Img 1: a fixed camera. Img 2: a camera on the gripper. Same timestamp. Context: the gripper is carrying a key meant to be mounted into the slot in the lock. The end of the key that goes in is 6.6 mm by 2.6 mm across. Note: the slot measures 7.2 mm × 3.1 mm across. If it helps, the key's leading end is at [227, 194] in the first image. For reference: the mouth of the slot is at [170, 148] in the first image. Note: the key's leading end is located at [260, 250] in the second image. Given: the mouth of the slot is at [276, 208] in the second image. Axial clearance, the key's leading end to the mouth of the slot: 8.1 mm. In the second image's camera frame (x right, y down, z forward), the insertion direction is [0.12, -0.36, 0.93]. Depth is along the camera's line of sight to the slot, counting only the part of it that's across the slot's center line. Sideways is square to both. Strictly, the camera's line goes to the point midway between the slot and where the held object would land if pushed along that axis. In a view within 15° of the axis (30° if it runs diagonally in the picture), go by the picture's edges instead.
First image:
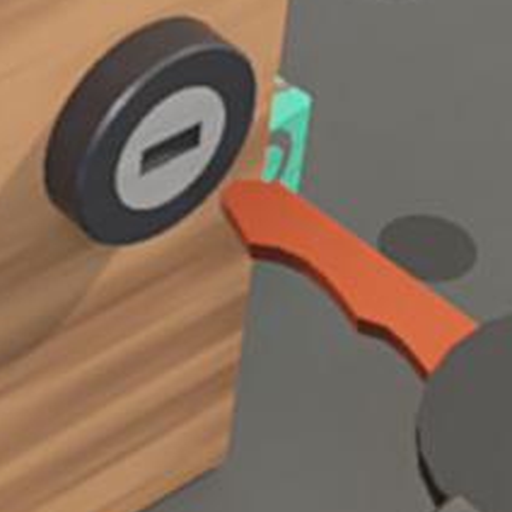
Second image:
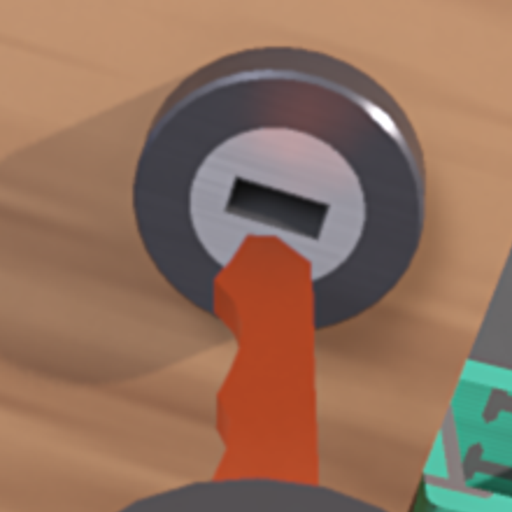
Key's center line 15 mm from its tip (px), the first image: [360, 292]
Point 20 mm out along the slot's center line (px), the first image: [326, 274]
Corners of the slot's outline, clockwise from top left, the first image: [141, 150], [202, 119], [199, 146], [138, 177]
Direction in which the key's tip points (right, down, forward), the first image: [-0.69, -0.56, 0.46]
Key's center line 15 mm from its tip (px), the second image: [259, 392]
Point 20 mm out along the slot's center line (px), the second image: [248, 355]
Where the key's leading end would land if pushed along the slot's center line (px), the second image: [271, 196]
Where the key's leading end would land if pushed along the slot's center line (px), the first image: [166, 144]
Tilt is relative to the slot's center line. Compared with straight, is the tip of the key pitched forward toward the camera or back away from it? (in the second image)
The tip is pitched forward toward the camera.
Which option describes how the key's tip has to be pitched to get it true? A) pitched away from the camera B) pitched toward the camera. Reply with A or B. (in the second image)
A
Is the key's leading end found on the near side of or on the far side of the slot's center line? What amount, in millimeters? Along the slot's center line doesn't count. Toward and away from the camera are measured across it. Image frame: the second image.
0.8 mm to the near side
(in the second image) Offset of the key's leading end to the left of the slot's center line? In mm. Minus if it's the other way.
0.5
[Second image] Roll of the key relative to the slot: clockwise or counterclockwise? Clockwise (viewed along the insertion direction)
Counterclockwise
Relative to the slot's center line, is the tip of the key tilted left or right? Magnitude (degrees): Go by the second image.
6° left
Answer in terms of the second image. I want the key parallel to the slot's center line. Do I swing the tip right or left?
Right
